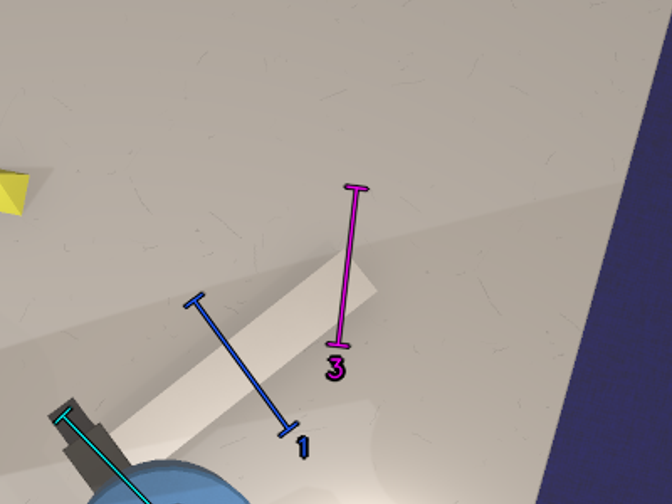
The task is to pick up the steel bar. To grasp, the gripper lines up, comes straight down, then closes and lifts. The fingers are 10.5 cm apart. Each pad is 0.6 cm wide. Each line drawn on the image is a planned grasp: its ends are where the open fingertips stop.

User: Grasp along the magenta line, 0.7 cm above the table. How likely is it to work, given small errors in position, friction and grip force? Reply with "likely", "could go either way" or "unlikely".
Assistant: unlikely
